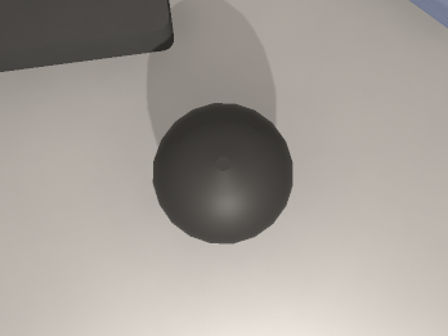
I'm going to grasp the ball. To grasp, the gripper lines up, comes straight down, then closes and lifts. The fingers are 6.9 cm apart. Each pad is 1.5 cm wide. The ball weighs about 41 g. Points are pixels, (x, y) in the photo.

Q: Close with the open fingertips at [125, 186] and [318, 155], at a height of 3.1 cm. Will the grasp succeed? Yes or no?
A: Yes
